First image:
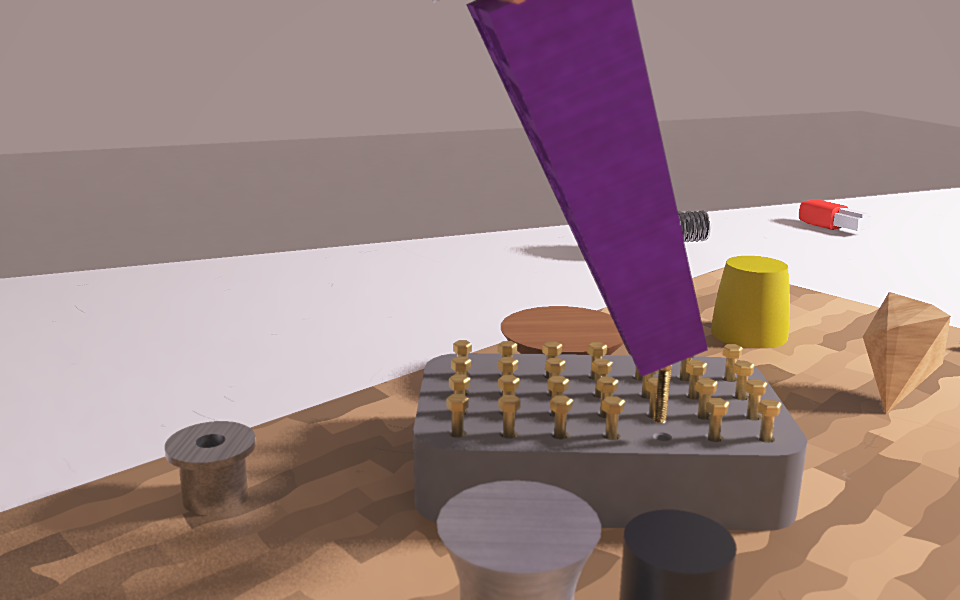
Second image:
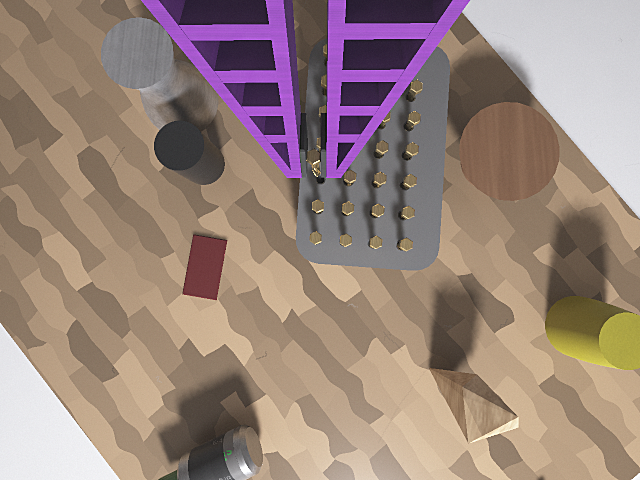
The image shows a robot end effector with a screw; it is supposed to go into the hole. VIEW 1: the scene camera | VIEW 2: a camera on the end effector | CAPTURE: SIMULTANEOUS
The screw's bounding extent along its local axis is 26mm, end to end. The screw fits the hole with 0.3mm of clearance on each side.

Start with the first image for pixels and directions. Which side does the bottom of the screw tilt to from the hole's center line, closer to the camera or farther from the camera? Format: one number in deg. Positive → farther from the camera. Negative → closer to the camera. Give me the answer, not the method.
1.1

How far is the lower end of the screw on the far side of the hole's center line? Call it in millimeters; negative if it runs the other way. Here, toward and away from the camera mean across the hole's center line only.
-1.7

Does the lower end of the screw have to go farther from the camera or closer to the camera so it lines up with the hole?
farther
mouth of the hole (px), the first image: (662, 436)
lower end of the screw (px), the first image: (659, 420)
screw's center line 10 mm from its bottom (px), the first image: (663, 383)
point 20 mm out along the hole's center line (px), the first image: (668, 361)
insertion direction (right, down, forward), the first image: [-0.01, 0.95, 0.32]
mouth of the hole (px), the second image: (320, 179)
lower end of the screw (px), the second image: (316, 172)
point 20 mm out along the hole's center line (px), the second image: (319, 167)
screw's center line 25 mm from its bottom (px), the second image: (313, 157)
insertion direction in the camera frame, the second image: [0.01, 0.04, 1.00]
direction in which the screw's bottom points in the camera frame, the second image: [0.03, 0.02, 1.00]
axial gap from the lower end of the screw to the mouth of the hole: 5.1 mm
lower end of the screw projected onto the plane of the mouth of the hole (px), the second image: (317, 175)
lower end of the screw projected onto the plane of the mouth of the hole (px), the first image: (657, 439)
